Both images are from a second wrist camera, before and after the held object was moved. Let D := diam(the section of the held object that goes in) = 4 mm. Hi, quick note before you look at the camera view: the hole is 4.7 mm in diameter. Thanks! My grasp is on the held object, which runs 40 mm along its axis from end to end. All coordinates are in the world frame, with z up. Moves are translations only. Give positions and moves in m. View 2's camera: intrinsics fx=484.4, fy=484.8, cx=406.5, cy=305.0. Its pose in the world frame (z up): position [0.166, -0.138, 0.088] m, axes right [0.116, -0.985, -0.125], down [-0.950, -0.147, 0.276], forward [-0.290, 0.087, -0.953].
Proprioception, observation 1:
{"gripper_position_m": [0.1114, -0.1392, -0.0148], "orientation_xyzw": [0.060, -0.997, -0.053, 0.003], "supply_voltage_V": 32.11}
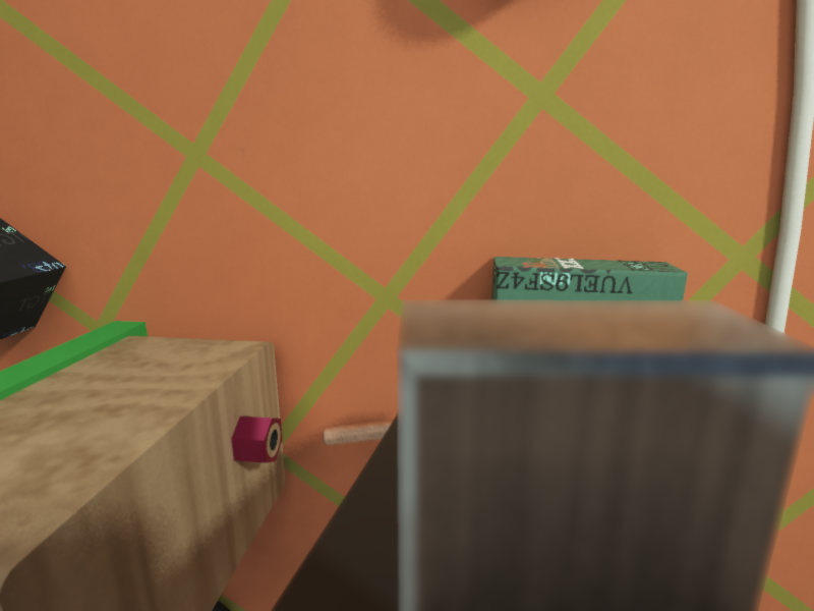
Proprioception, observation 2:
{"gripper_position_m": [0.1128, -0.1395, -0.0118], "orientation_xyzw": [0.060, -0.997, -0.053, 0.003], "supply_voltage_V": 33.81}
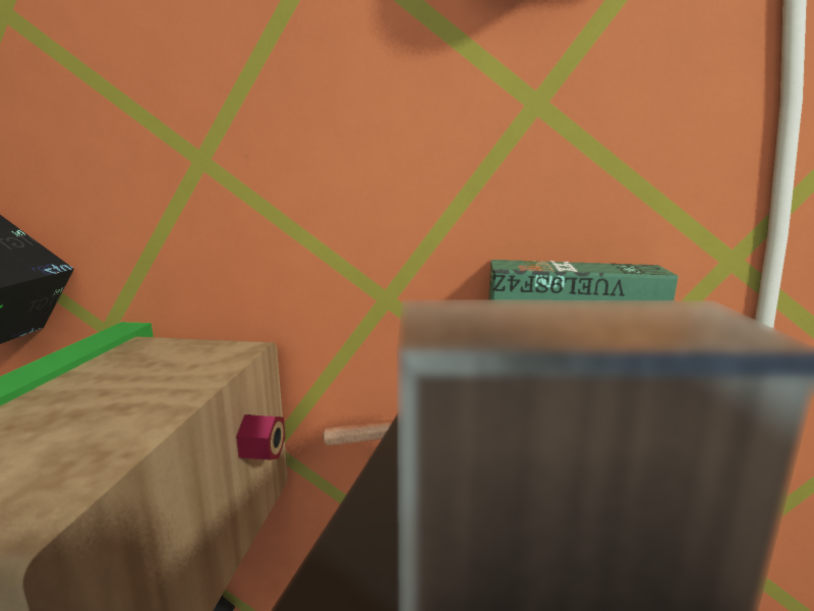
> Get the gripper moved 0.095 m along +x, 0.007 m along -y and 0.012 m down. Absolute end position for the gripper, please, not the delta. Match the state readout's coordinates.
[0.2078, -0.1465, -0.0238]
